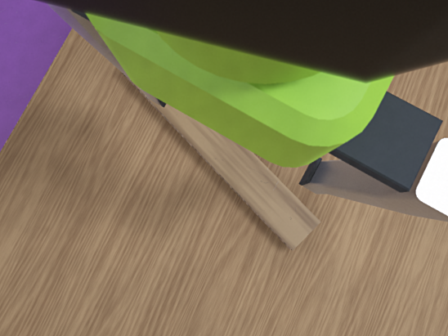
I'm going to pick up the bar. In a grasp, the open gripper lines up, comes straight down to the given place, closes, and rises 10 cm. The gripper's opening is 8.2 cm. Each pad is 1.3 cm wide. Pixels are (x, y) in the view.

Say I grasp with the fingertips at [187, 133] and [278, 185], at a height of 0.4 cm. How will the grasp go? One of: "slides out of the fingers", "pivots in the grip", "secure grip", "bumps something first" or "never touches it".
bumps something first
